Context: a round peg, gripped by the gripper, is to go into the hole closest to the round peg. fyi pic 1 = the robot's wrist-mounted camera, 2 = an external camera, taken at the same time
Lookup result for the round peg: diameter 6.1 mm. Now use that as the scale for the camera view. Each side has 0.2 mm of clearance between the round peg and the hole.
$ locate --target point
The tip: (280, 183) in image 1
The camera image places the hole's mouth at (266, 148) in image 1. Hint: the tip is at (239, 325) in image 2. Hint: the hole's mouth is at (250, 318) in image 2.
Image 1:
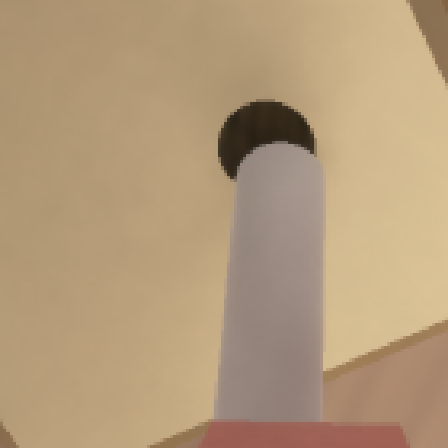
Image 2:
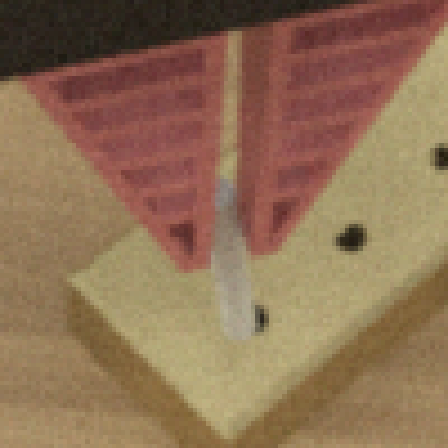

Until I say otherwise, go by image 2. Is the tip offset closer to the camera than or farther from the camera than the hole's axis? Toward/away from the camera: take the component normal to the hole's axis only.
Closer
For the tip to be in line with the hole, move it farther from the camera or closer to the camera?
Farther
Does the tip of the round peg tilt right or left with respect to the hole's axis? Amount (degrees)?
6.1 degrees right
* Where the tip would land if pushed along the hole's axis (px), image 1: (281, 180)
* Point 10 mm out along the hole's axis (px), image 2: (252, 292)
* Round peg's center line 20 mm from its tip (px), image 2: (230, 274)
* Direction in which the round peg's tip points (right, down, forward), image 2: [0.14, 0.58, 0.80]
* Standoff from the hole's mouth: 0.5 mm
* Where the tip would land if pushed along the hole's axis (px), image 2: (239, 326)
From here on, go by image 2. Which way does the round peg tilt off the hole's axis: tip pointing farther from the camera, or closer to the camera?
Farther
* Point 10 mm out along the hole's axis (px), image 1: (261, 209)
